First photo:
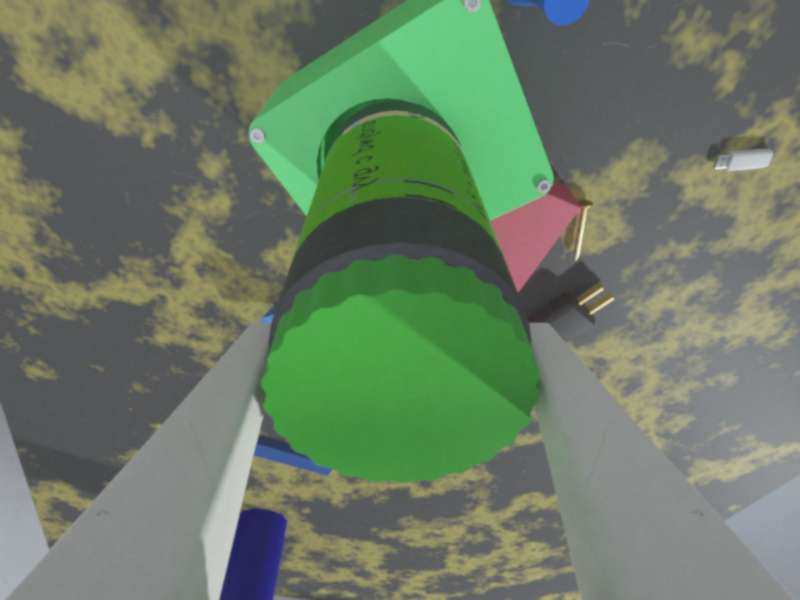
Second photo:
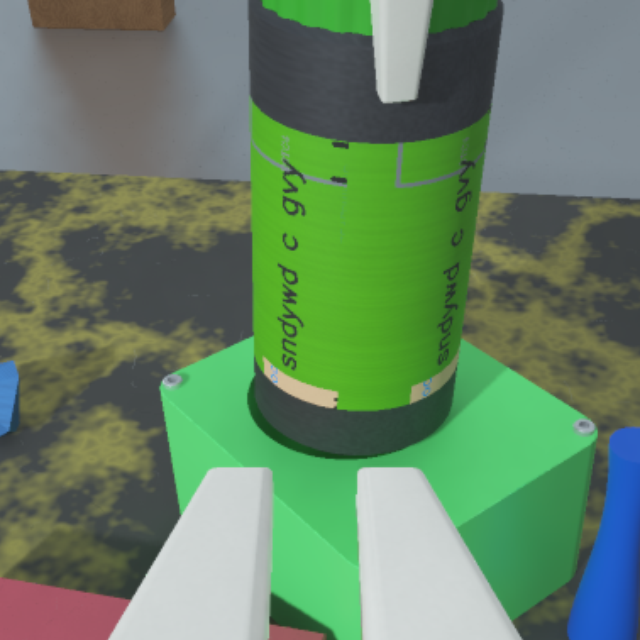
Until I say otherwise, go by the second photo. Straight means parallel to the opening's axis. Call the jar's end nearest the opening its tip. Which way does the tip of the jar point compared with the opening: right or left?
Left
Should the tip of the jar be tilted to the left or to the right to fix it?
The tip should be tilted to the right.
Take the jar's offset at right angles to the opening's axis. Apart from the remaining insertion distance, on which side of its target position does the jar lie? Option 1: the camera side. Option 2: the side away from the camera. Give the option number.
1
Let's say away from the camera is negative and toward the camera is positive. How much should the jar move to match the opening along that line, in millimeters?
-3.5 mm
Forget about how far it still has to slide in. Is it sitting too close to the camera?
Yes
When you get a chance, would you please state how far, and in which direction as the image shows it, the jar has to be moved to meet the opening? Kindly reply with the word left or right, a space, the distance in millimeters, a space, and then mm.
left 1.4 mm
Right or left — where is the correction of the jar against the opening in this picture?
Left
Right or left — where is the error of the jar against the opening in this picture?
Right
